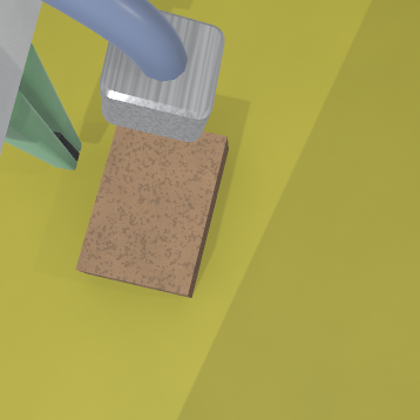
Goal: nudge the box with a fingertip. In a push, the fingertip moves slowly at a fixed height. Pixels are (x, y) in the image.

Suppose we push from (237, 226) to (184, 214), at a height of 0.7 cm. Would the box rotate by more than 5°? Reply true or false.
false
